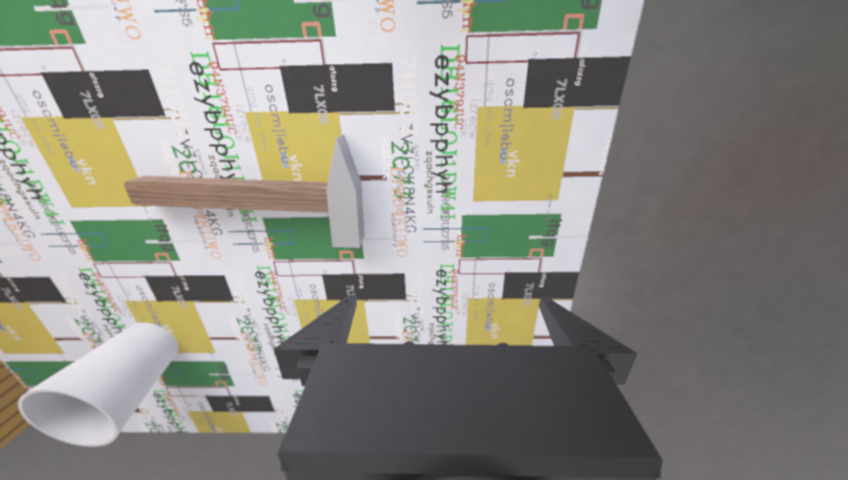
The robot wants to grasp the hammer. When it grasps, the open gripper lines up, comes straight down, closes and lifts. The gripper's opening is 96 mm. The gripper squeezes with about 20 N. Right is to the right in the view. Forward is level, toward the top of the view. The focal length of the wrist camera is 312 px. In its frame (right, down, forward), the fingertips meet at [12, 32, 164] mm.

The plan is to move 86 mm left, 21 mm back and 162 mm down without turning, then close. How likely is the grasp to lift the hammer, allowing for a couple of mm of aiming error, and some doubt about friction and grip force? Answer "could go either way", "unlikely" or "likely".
likely
